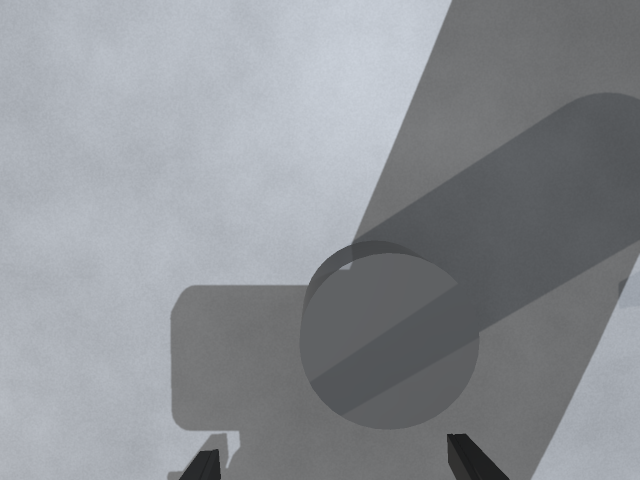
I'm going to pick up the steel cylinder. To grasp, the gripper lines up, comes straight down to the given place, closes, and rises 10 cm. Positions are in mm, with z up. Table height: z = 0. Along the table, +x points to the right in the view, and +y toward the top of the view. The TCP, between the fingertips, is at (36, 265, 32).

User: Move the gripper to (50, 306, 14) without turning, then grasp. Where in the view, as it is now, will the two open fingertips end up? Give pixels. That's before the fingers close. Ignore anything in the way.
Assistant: (274, 306) and (483, 292)

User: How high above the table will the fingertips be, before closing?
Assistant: 14 mm

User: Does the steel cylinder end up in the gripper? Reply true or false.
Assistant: true
